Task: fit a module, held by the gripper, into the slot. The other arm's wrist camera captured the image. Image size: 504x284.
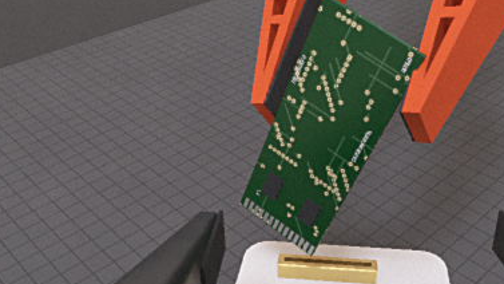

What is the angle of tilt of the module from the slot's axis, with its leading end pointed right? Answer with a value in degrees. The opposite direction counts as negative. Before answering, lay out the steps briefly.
Leading end at [275, 229]
50 mm back along its center line: [341, 93]
If it were straight, that would be at [269, 76]
The difference has a component of 72.3 px right
At about 3.84 px/mm, that's 72.3 / 3.84 = 18.8 mm
Its back end leans asin(18.8 / 50) = 22° that way, so its leading end points left
=> -22
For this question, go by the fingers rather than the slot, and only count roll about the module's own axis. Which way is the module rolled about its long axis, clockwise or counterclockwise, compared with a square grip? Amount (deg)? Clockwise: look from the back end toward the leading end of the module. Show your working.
Across its leading end, its midline runs from [240, 203] to [312, 255]
Square in the fingers, that would run from [242, 202] to [310, 257]
So it's rolled about 4° counterclockwise
=> Counterclockwise, 4°
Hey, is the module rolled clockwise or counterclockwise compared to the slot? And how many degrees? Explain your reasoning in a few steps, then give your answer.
Across its leading end, its midline runs from [240, 203] to [312, 255]
Matched to the slot, that would run from [233, 212] to [317, 245]
So it's rolled about 25° clockwise
=> Clockwise, 25°
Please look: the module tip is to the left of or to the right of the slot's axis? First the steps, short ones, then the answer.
Leading end at [275, 229], slot at [327, 261]
Gap along the axis ≈ 13.5 mm
Pushed straight in, it lands at [277, 260]
Its miss has a component of 50.1 px left
Scale that way ≈ 2.97 px/mm
Offset = 50.1 / 2.97 = 16.9 mm
=> Left
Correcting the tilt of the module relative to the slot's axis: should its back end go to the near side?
No
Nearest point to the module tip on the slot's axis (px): [328, 229]
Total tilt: 22°
